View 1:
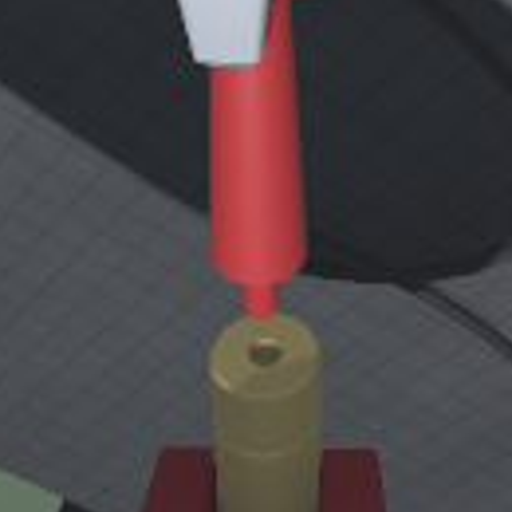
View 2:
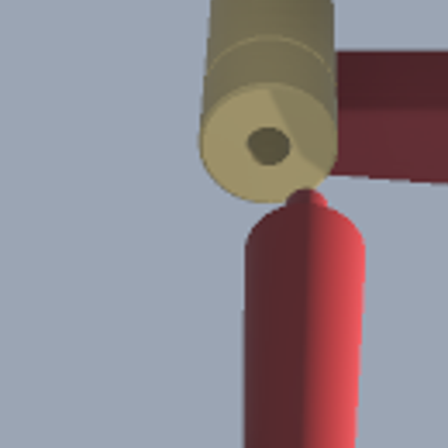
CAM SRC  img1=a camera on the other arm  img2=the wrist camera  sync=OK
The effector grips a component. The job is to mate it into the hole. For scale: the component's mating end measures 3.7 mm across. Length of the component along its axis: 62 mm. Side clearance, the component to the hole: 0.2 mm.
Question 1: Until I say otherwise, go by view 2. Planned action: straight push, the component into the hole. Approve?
No. Move the component 3 mm to the left. Then slide it straight in.
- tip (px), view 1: (262, 308)
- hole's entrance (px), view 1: (265, 351)
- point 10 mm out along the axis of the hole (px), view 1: (263, 282)
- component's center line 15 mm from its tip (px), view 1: (257, 191)
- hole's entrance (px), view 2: (268, 146)
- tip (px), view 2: (306, 203)
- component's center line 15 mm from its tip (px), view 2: (303, 310)
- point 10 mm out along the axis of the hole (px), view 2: (266, 207)
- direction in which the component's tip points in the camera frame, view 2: [0.02, -0.42, 0.91]
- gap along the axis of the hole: 10 mm
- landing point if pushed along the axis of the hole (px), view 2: (306, 144)
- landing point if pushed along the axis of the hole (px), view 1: (264, 376)

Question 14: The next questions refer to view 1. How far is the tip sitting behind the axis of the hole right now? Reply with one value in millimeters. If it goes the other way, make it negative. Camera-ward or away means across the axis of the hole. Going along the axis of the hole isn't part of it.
-3

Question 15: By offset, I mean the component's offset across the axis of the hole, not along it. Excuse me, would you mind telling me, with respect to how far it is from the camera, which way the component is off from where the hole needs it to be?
Too near the camera

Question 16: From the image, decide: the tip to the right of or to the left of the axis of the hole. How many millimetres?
0 mm
